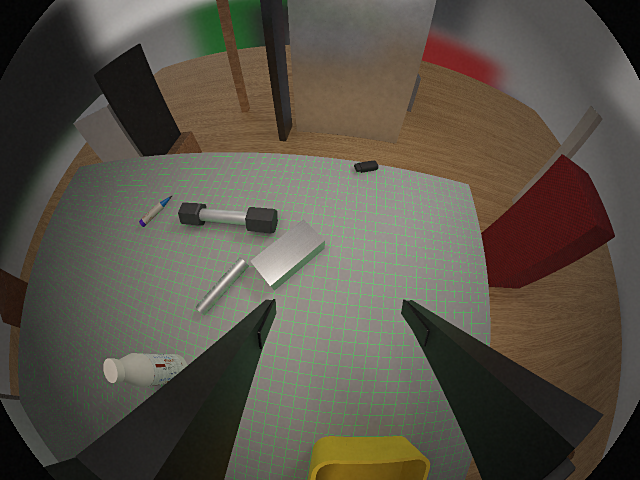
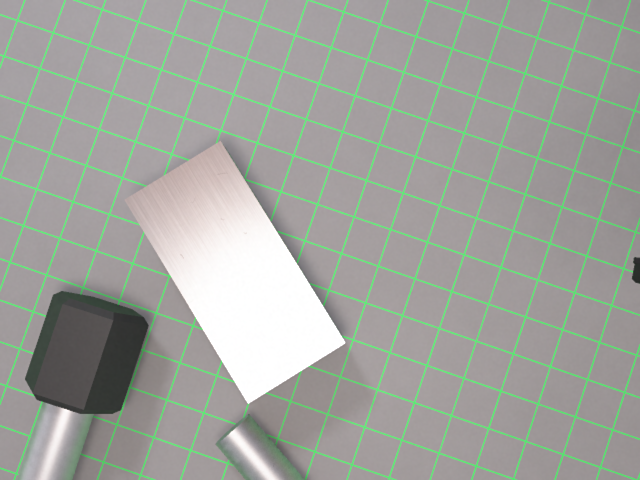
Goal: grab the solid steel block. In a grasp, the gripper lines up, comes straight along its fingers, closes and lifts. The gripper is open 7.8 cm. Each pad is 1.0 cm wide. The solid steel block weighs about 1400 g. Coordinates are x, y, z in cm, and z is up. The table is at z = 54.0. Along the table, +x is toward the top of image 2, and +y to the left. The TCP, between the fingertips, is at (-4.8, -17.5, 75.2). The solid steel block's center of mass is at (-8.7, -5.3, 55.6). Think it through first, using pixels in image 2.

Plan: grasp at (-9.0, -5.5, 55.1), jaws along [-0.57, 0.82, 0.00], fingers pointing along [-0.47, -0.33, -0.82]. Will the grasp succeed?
Open fingertips: (177, 323) and (309, 231)
Their height above the table: 1.1 cm
Way in: clear.
The fingers overlap it by 2.9 cm from their tips.
Width at the pads: 5.2 cm
Once gripped, the pads press on it head-on.
Weight: about 1400 g
Center of mass: (237, 271)
The pads can hold that.
Answer: Yes
